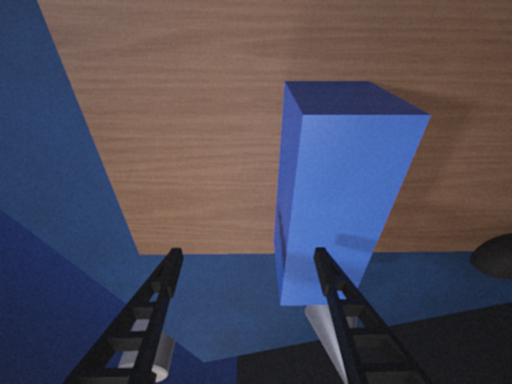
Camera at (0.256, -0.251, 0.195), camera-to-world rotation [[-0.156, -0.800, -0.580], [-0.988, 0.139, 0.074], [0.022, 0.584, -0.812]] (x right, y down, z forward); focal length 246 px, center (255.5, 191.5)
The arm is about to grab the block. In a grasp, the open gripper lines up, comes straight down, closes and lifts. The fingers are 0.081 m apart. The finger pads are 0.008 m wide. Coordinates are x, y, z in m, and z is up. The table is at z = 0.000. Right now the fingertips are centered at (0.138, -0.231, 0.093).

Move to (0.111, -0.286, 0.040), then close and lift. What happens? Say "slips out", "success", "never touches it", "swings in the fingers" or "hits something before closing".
success

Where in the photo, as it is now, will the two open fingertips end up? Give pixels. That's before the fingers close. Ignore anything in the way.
(271, 216) and (366, 216)

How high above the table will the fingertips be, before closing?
0.040 m

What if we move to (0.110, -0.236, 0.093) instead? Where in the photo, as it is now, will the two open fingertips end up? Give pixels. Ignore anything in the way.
(204, 279) and (323, 278)

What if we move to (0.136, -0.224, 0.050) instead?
(188, 211) and (293, 211)
